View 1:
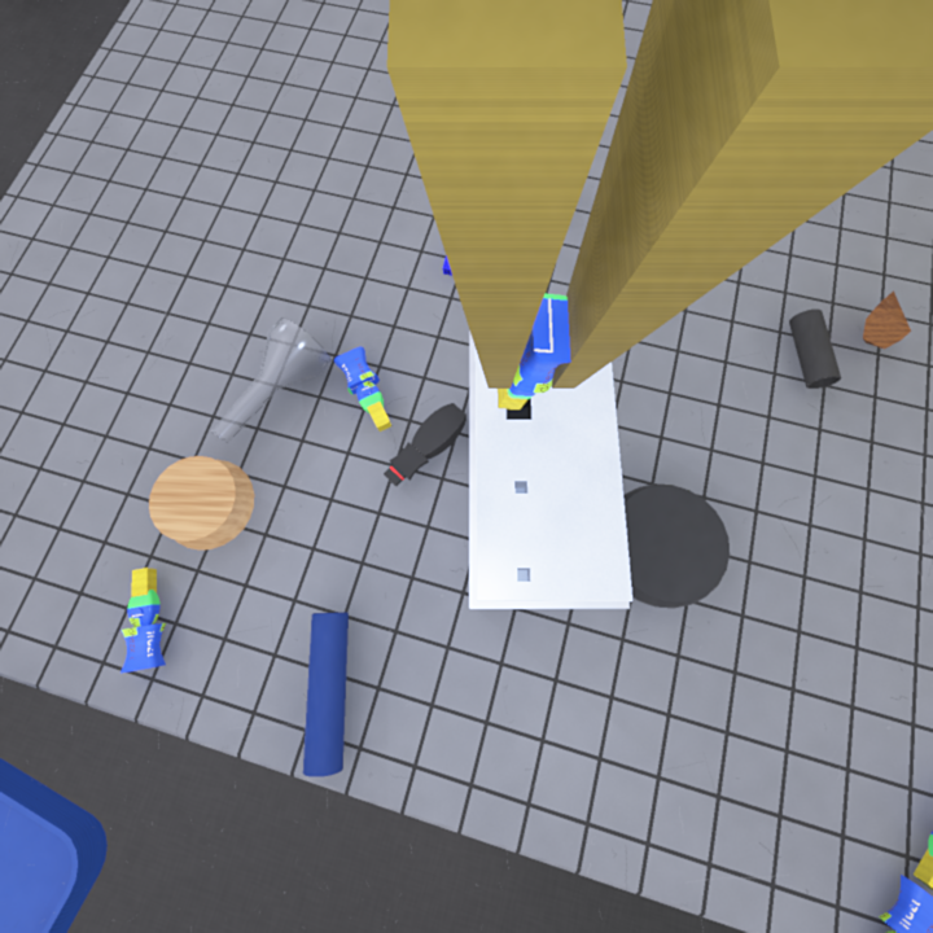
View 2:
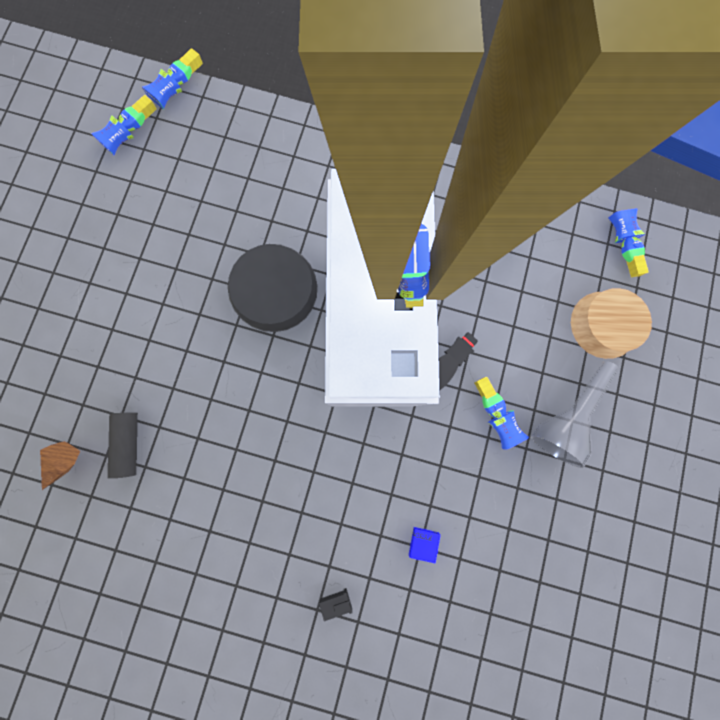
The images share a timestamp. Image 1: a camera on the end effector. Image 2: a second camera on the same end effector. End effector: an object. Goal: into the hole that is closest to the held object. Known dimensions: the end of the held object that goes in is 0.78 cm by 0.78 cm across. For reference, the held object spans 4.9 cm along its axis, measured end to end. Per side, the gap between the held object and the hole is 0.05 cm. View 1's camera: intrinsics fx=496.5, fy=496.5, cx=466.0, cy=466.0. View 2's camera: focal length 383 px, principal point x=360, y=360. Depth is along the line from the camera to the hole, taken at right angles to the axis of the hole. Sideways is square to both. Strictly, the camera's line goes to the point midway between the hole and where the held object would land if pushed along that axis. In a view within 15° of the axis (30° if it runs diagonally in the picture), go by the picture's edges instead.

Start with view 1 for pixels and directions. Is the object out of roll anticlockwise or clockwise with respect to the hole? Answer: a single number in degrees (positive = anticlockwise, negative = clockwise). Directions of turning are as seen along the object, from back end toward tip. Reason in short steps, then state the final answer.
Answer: Across its tip, its midline runs from x=497, y=398 to x=518, y=399
Matched to the hole, that would run from x=497, y=398 to x=518, y=399
So it's rolled about 0°
=> 0
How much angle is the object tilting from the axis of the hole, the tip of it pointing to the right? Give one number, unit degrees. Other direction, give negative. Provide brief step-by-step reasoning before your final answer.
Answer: Tip at x=508, y=398
30 mm back along its center line: x=533, y=361
If it were straight, that would be at x=513, y=357
The difference has a component of 19.9 px to the right
At about 3.47 px/mm, that's 19.9 / 3.47 = 5.7 mm
Its back end leans asin(5.7 / 30) = 11° that way, so its tip points to the left
=> -11
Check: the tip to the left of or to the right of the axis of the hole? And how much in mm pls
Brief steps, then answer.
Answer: Tip at x=508, y=398, hole at x=518, y=407
Gap along the axis ≈ 6.1 mm
Pushed straight in, it lands at x=507, y=405
Its miss has a component of 11.8 px to the left
Scale that way ≈ 2.8 px/mm
Offset = 11.8 / 2.8 = 4.2 mm
=> Left, 4.2 mm
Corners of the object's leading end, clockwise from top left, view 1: x=496, y=387, x=518, y=389, x=519, y=410, x=497, y=408
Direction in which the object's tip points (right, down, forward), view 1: [-0.16, 0.23, 0.96]
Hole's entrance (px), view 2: x=403, y=301
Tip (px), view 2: x=414, y=299
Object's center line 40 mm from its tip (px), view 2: x=412, y=261
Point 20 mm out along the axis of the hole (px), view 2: x=410, y=287
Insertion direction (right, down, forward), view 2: [-0.03, 0.14, 0.99]
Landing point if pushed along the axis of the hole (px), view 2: x=412, y=303
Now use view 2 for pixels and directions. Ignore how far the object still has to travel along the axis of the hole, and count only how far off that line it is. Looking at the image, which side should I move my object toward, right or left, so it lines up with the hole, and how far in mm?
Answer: Left, 4.1 mm
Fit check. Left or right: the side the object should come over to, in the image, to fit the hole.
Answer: Left
